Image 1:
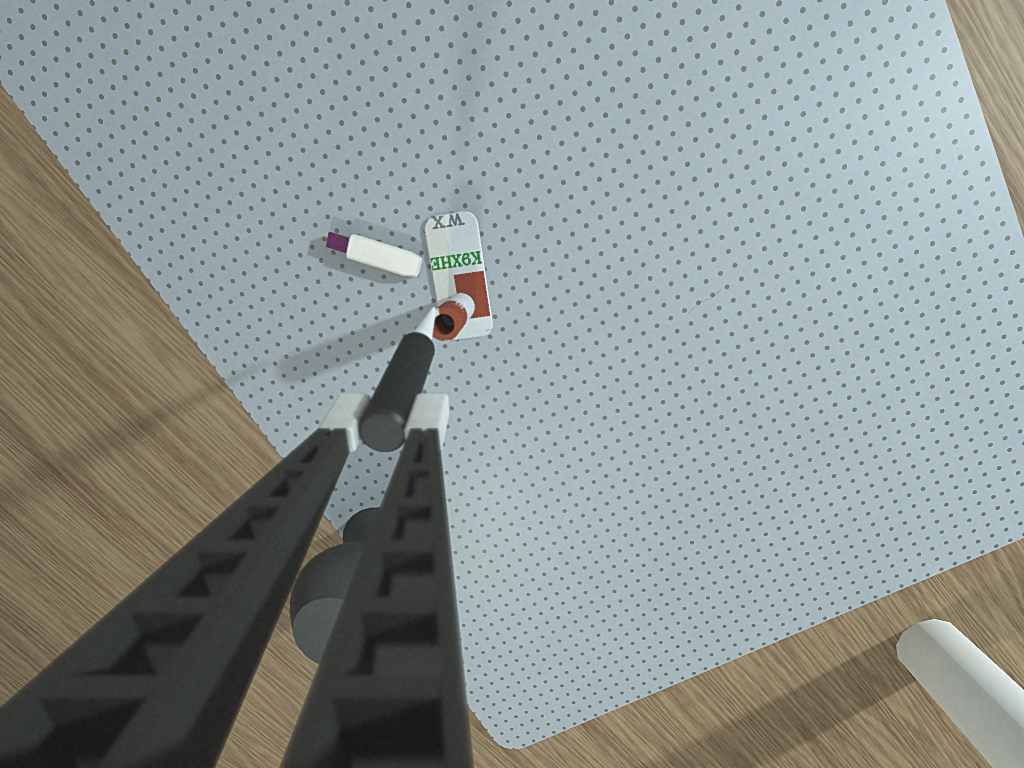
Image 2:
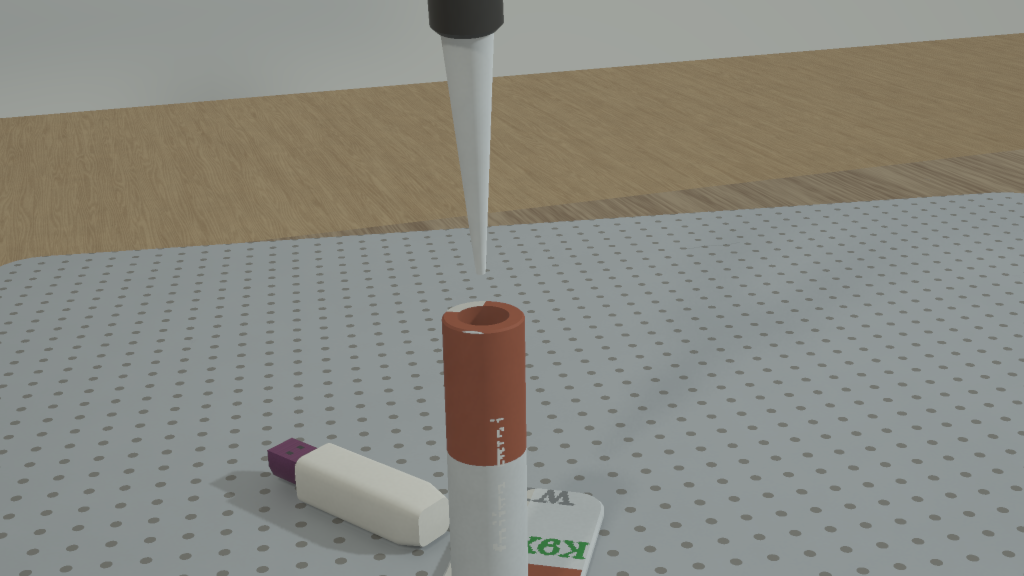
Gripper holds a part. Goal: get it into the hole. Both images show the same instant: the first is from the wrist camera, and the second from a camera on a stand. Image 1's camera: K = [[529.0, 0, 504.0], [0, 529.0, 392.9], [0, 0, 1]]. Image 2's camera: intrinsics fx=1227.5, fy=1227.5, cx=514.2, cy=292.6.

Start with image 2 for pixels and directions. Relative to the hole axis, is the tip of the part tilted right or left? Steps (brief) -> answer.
Tip at (480, 272)
30 mm back along its center line: (472, 122)
If it were straight, that would be at (476, 113)
The difference has a component of 4.6 px left
At about 5.71 px/mm, that's 4.6 / 5.71 = 0.8 mm
Its tail end leans asin(0.8 / 30) = 2° that way, so its tip points right
=> Right

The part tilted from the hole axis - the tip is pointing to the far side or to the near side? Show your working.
If it were straight, the part would be seen about 70° from end-on
It's seen about 60° from end-on
Its tail end leans 70 - 60 = 10° to the near side, so its tip points to the far side
=> Far side

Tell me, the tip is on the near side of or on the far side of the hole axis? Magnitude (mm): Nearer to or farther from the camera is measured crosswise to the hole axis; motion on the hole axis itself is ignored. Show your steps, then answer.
Image 2: tip at (480, 272), hole at (483, 315)
Image 1: tip at (433, 309), hole at (443, 324)
Let g be the gap along the axis, d the offset away from image 2's camera, and s the offset to the right in image 2
s ≈ -0.3 mm
In image 2 it looks 8.0 mm out along the axis: 0.93 g + 0.38 d = 8.0
In image 1 it looks -7.6 mm across the axis (right is positive): -0.93 d + 0.37 s = -7.6
Solving: g = 5.3 mm, d = 8.1 mm
=> Far side, 8.1 mm
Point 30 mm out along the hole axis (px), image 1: (432, 336)
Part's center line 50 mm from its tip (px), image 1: (415, 351)
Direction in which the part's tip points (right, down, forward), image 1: [0.00, -0.43, 0.90]
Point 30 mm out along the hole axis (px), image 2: (479, 154)
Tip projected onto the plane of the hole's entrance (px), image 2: (481, 299)
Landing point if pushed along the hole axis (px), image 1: (435, 307)

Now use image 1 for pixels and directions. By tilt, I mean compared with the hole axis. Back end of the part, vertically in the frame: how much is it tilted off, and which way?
9°, down
